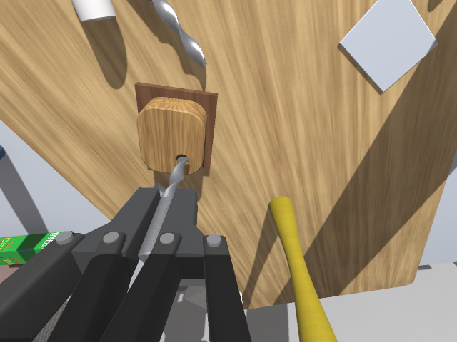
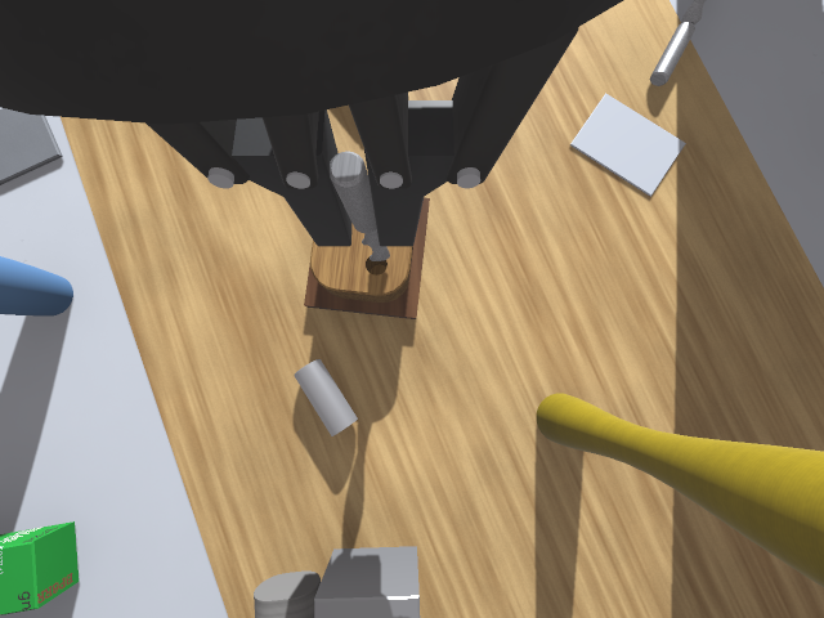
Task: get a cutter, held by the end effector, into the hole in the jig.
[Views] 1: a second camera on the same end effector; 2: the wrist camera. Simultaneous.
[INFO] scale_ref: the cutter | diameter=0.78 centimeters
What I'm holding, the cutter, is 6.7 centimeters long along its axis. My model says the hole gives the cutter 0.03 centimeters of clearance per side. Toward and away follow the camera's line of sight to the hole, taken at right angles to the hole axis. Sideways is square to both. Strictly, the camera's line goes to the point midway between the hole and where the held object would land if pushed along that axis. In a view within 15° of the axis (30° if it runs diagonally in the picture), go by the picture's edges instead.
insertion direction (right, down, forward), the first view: [0.01, -0.61, 0.79]
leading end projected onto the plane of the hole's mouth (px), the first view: [184, 157]
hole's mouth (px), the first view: [182, 159]
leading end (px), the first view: [183, 159]
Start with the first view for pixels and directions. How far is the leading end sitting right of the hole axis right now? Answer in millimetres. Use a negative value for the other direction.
1
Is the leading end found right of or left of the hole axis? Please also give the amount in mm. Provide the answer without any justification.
1 mm right
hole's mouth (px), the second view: [376, 264]
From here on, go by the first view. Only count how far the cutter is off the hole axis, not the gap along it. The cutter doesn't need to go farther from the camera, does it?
Yes, it does.
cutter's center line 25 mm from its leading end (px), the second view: [371, 235]
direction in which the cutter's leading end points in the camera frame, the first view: [0.04, -0.61, 0.79]
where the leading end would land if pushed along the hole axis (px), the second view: [380, 258]
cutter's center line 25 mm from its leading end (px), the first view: [174, 185]
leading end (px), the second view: [379, 256]
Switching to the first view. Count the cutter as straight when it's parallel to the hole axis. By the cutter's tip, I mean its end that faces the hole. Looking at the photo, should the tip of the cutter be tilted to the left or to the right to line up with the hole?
To the left.
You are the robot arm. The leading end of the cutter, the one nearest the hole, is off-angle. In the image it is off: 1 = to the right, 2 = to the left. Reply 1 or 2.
1
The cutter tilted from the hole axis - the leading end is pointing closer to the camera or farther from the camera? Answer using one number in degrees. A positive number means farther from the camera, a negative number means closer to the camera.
-0.7
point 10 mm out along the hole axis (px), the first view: [179, 169]
